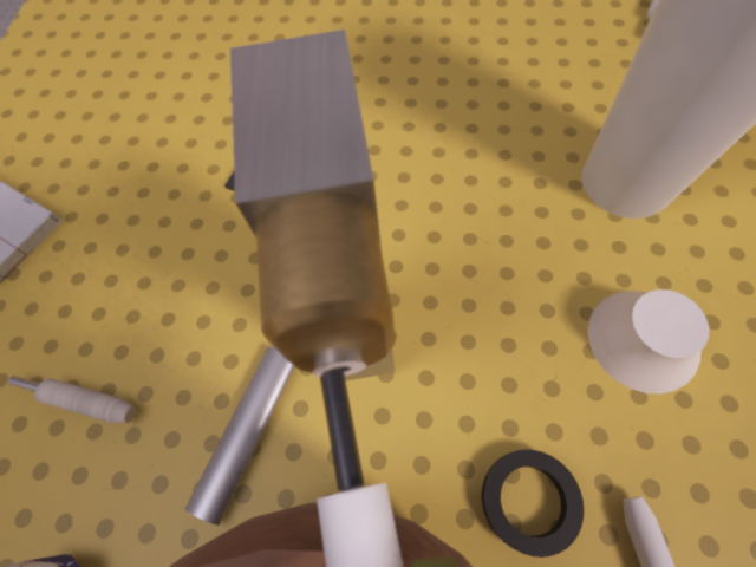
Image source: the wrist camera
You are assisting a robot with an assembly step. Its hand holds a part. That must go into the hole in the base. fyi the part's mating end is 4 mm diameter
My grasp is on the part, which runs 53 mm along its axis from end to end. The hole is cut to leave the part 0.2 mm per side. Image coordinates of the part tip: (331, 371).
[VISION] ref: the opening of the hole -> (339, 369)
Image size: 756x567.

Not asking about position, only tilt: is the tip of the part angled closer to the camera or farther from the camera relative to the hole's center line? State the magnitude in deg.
0°
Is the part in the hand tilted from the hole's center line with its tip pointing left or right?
left
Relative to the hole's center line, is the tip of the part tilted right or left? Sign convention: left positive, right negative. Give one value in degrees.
3
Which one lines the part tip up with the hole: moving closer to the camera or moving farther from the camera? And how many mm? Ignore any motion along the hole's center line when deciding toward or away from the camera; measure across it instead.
farther, 8.2 mm
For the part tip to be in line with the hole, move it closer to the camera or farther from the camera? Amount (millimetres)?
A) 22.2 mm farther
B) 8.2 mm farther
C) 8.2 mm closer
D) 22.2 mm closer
B
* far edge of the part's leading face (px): (331, 373)
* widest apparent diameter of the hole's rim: 24 px
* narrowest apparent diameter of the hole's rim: 6 px
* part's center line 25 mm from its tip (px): (361, 544)
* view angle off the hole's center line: 75°
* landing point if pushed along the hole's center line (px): (329, 358)
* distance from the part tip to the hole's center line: 8.3 mm
